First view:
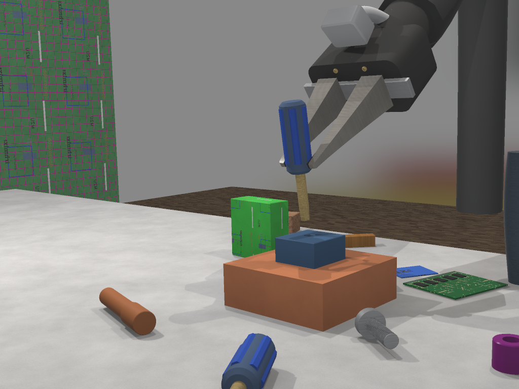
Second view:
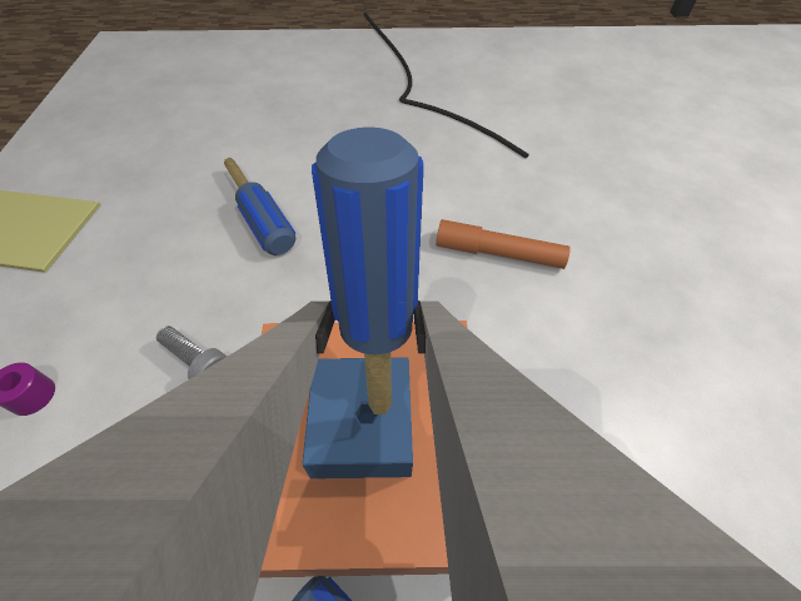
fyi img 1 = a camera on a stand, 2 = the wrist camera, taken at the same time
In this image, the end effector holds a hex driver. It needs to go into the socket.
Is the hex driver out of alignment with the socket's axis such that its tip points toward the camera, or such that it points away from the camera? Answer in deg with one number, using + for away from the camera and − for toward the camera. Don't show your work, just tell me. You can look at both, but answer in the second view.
-9.4

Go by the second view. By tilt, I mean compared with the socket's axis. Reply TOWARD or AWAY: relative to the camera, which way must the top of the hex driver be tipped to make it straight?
TOWARD

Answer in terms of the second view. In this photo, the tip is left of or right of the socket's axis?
Right

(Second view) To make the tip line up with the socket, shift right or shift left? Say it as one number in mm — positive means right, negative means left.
-6

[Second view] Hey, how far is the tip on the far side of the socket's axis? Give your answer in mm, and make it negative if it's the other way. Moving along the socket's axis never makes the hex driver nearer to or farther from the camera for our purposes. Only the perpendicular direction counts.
-3

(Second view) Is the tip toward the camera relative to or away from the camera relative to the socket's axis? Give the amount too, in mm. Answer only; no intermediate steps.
Toward, 3 mm
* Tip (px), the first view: [305, 220]
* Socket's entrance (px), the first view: [309, 235]
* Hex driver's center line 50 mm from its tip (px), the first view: [299, 167]
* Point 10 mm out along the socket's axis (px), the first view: [309, 224]
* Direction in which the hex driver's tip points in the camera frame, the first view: [0.13, 0.96, 0.25]
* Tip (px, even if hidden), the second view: [380, 405]
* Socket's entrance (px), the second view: [366, 412]
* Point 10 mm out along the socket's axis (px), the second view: [364, 403]
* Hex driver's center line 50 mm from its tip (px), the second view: [375, 322]
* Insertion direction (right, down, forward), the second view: [0.00, 0.60, 0.80]
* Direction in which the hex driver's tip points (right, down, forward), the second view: [0.01, 0.72, 0.70]
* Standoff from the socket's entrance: 13 mm
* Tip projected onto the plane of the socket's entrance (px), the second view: [381, 417]
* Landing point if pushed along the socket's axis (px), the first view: [305, 234]
